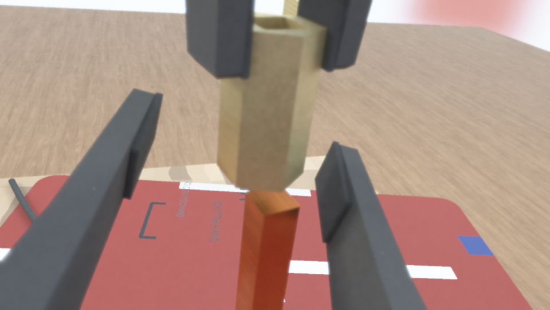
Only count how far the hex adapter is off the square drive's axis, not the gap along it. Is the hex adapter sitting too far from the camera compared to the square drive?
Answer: Yes

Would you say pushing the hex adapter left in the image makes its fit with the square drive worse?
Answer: Yes

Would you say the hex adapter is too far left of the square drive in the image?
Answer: Yes
